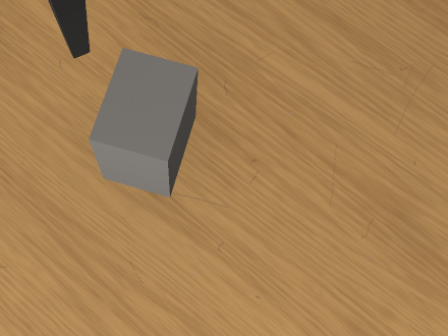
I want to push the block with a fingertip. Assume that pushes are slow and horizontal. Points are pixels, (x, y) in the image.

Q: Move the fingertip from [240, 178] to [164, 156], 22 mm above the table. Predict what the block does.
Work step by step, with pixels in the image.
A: In the image, it goes mostly left.
The center of mass is at [147, 126].
The push's line passes below the center of mass.
Pushing left, below the center of mass, turns it clockwise.
Answer: It slides, and turns clockwise by about 20° (seen from above).
